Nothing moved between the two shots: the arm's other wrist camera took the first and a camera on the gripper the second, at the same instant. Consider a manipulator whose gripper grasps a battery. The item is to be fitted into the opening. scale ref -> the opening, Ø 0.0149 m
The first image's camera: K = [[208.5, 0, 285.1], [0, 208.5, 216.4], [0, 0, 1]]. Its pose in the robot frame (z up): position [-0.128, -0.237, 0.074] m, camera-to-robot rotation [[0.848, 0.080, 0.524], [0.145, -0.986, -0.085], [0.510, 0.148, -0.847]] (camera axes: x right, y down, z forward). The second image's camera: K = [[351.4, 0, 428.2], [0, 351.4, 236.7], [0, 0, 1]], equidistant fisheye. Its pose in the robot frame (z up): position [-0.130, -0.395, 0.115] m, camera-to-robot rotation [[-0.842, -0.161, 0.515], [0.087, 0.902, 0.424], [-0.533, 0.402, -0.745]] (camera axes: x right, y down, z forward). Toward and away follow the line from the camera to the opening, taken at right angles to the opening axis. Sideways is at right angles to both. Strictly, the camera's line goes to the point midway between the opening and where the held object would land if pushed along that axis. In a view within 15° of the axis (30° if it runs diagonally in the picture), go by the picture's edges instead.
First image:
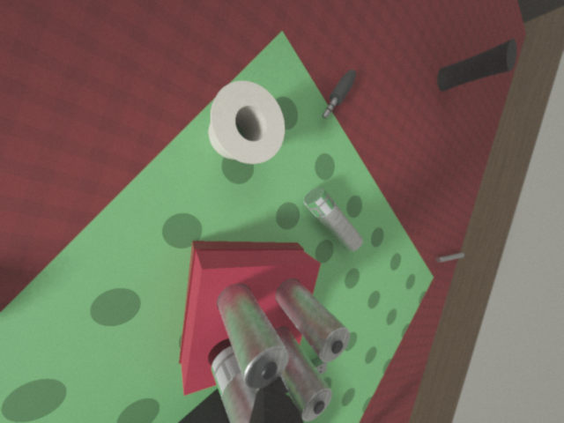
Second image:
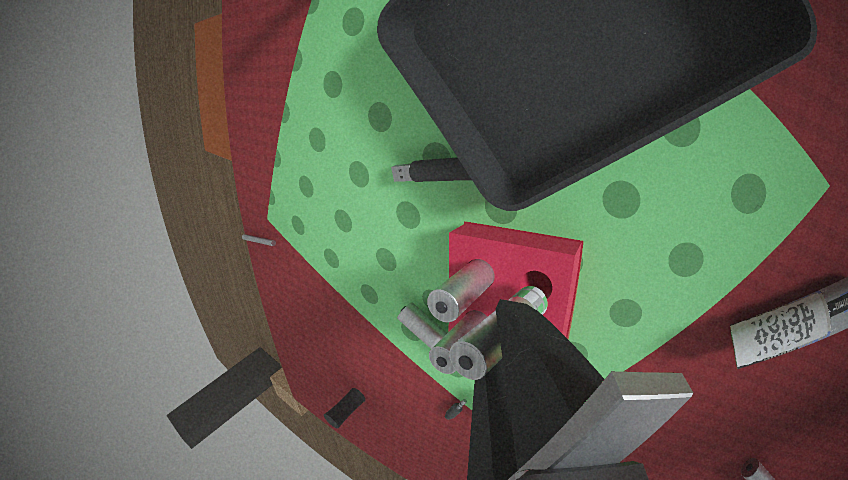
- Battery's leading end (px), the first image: (228, 359)
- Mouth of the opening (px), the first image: (225, 352)
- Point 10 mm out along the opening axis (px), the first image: (231, 372)
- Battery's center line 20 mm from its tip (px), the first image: (250, 406)
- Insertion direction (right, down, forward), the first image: [-0.49, -0.27, 0.83]
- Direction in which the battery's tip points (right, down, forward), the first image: [-0.58, -0.30, 0.76]
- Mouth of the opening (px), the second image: (536, 286)
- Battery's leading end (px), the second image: (532, 301)
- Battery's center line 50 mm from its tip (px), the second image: (466, 361)
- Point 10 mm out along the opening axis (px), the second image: (529, 296)
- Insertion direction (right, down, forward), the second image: [0.54, -0.29, 0.79]
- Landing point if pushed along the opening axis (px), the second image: (536, 294)
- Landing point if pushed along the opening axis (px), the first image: (224, 346)
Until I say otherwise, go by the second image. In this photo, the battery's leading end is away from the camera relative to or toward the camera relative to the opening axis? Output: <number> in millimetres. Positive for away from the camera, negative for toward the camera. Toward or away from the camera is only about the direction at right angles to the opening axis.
3.0
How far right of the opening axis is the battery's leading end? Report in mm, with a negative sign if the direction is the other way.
2.3
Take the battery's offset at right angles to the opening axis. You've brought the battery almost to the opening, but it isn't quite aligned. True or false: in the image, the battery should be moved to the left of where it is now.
True
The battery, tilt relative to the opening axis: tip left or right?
Right
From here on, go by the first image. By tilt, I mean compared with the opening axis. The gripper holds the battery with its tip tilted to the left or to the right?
The tip is tilted to the left.
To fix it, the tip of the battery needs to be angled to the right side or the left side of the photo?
It needs to be angled to the right side.
